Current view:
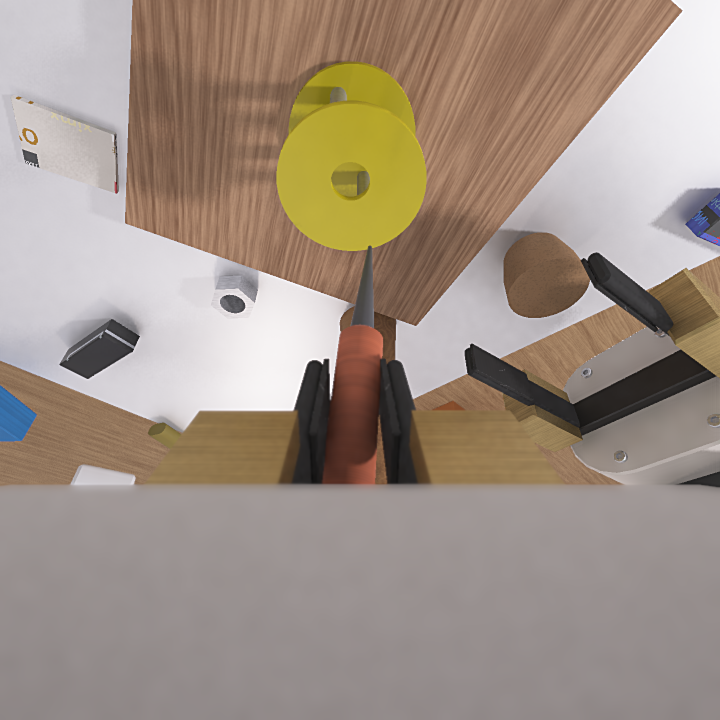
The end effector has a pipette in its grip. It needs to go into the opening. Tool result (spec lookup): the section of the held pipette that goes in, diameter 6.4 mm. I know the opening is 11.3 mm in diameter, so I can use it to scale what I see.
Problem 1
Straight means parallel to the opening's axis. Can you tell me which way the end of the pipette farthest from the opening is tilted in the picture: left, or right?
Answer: Left

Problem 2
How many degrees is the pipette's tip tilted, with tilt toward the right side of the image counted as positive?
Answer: 5°

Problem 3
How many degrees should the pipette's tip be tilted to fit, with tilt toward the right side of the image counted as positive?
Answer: -5°

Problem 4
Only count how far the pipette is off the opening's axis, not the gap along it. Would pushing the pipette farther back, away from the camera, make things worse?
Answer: Yes

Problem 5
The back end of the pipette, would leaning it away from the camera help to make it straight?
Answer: No

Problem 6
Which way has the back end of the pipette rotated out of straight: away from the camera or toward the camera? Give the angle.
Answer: Away from the camera, 5°

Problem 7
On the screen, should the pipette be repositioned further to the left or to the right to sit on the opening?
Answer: It should be repositioned further to the left.

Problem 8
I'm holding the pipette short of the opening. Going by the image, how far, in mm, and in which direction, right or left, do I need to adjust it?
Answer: 5.3 mm, left

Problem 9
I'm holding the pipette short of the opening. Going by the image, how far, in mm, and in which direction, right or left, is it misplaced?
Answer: 5.3 mm, right
